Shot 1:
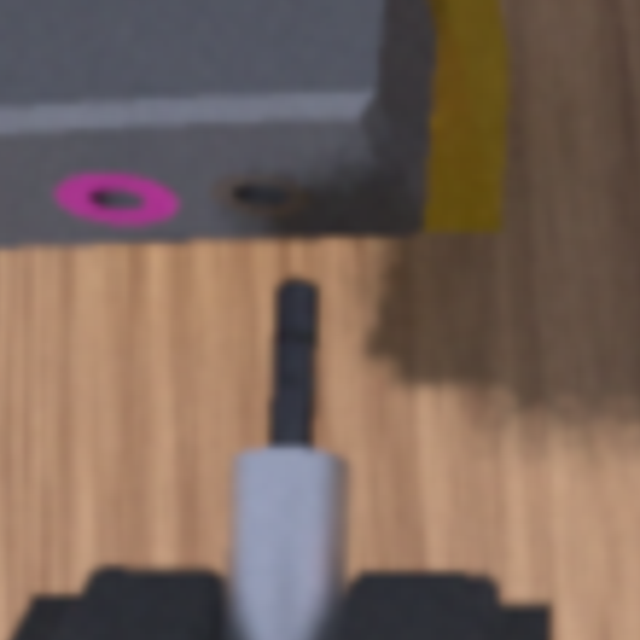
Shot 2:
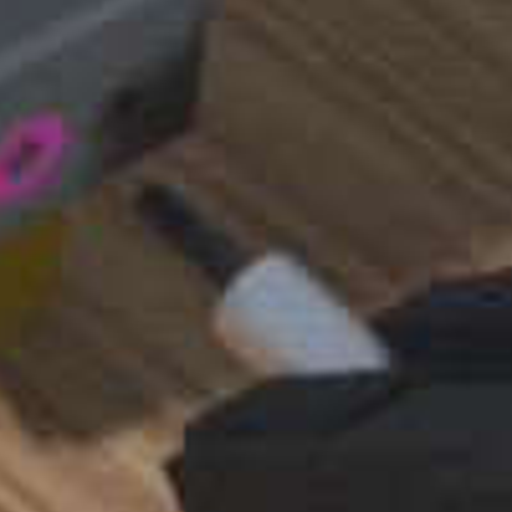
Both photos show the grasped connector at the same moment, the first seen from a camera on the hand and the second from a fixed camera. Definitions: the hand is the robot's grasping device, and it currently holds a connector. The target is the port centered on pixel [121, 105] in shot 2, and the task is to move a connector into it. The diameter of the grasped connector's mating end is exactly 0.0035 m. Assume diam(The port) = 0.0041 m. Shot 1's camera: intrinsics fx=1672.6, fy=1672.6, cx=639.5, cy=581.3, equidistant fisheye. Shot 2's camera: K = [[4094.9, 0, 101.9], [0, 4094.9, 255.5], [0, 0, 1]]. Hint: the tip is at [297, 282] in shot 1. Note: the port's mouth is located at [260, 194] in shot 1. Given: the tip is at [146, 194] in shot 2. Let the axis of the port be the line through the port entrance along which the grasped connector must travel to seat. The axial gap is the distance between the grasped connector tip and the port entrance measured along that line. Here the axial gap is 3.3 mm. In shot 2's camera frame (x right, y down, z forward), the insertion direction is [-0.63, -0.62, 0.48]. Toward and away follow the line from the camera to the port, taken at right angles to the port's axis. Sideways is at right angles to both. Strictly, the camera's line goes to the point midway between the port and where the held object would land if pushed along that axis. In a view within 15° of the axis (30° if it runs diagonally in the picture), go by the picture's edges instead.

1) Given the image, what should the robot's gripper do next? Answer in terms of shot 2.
Shift the connector 0.40 cm toward the top of the picture and 0.82 cm to the near side. Then push it straight in.
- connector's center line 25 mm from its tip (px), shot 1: [286, 613]
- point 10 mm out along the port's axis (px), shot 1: [248, 327]
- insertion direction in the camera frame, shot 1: [0.02, -0.98, 0.18]
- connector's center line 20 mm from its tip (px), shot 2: [300, 339]
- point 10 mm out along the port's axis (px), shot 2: [196, 176]
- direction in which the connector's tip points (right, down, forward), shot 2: [-0.64, -0.62, 0.45]
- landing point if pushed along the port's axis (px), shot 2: [122, 170]
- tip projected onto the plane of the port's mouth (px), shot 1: [301, 241]

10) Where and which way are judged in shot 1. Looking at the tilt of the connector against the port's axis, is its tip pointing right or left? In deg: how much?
left, 2°

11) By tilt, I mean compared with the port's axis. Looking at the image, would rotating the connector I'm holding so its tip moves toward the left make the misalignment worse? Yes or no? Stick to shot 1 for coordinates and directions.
Yes
